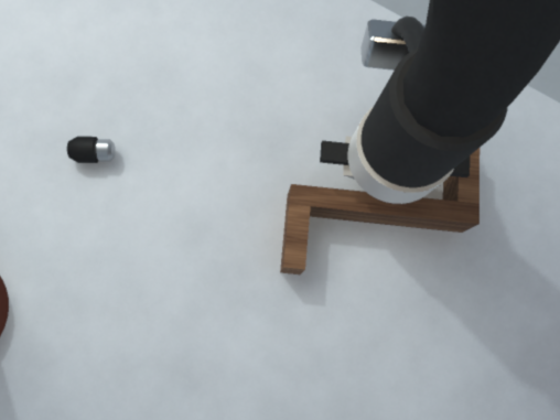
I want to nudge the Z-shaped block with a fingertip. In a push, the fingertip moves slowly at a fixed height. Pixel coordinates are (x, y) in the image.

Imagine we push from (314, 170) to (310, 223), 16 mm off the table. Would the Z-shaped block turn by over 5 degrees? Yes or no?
Yes
